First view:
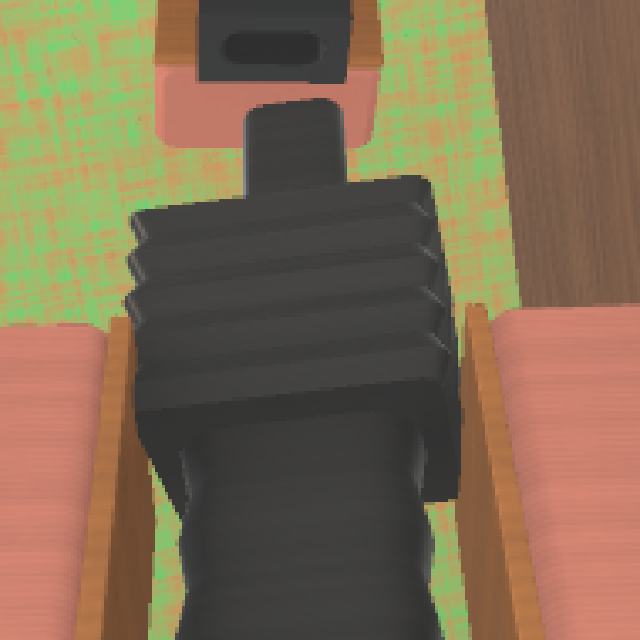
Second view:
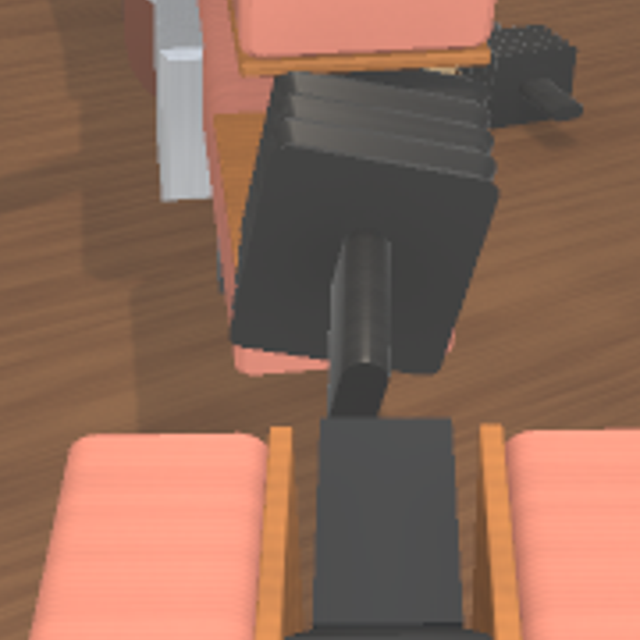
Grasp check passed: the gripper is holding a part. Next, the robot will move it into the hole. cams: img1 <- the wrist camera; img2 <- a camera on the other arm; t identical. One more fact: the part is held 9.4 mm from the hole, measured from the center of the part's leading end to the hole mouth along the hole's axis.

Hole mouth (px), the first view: [273, 50]
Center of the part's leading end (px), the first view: [292, 115]
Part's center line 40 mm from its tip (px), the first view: [308, 588]
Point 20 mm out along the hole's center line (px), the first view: [277, 232]
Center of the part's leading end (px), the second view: [358, 401]
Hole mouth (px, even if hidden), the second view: [386, 486]
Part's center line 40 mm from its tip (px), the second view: [361, 96]
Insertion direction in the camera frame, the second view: [0.01, 0.54, -0.84]
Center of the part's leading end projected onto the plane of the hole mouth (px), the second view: [357, 500]
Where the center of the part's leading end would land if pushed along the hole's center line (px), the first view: [290, 34]
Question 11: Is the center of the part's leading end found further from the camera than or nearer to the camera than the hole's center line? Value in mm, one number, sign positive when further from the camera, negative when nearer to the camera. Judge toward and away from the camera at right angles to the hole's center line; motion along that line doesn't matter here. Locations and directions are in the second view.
1
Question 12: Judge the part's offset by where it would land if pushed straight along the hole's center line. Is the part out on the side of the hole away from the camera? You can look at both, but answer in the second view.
Yes
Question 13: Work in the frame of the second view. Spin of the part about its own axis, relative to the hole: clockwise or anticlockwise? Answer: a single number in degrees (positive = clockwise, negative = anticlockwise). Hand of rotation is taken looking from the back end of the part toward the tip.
-13
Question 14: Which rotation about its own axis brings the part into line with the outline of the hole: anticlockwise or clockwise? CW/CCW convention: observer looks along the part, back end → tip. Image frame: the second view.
Clockwise
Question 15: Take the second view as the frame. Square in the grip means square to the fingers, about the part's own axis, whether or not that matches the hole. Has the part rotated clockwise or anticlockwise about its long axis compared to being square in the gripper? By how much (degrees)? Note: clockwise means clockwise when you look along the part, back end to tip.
Anticlockwise, 9°
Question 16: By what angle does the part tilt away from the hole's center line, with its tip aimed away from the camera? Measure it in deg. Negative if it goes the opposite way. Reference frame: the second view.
0
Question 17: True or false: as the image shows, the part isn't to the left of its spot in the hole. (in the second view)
False
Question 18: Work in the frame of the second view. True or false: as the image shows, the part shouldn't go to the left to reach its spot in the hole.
True
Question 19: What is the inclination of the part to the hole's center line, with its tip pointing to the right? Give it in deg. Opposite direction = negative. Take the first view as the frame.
0
